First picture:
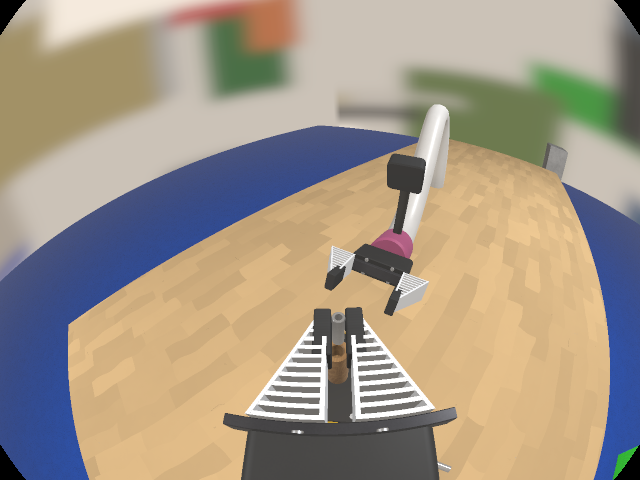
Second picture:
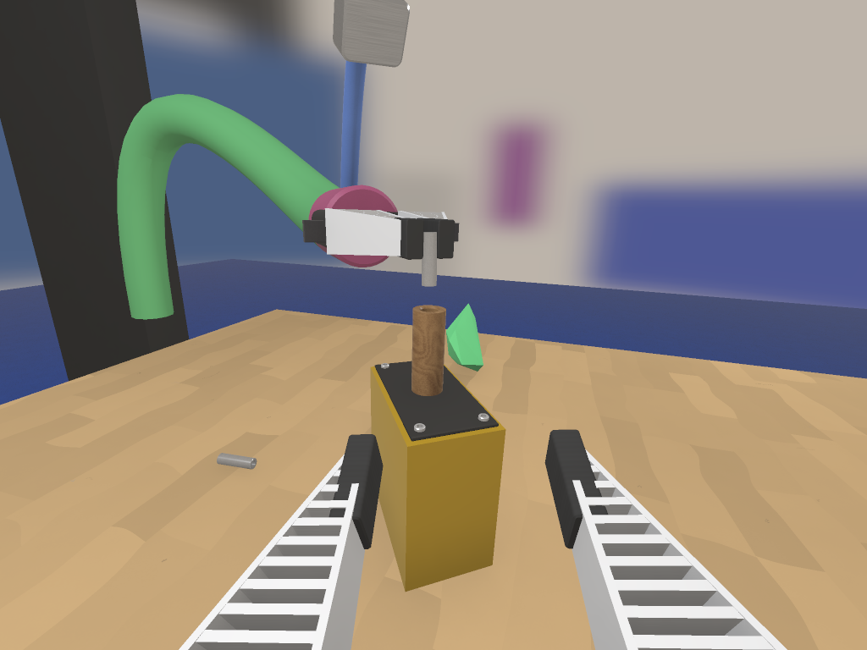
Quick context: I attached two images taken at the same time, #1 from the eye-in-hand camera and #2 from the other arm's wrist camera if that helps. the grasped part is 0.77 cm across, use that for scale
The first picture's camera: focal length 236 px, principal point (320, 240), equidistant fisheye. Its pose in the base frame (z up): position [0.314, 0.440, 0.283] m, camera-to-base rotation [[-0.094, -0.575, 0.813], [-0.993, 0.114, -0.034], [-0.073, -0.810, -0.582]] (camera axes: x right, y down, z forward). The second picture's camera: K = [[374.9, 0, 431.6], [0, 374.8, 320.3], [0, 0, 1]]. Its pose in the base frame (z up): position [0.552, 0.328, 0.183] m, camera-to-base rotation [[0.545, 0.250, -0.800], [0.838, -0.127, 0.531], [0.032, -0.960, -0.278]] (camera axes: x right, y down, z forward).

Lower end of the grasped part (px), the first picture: (338, 339)
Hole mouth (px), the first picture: (336, 350)
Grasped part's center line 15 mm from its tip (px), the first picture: (338, 328)
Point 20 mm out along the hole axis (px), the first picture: (336, 336)
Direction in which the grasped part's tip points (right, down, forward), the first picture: [0.05, 0.80, 0.60]
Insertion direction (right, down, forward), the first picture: [0.07, 0.81, 0.58]
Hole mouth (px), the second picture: (429, 309)
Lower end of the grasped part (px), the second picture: (429, 285)
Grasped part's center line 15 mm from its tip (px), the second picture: (429, 255)
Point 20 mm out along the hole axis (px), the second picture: (430, 271)
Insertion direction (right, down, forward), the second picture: [-0.03, 0.96, 0.28]
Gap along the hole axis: 0.013 m
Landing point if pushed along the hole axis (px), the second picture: (428, 309)
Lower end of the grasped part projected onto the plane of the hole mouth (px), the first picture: (338, 349)

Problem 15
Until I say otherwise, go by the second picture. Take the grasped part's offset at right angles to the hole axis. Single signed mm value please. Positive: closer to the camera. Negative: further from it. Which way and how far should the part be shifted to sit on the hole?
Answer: -2

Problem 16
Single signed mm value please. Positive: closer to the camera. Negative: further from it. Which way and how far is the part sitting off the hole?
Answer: 2

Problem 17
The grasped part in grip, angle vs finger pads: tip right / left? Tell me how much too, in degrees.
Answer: Right, 1°

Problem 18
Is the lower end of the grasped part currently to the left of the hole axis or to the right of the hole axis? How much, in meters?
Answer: Left, 0.001 m

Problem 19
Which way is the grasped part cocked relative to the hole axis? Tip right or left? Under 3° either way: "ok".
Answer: ok

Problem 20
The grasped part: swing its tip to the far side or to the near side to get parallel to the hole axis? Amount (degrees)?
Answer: 0°
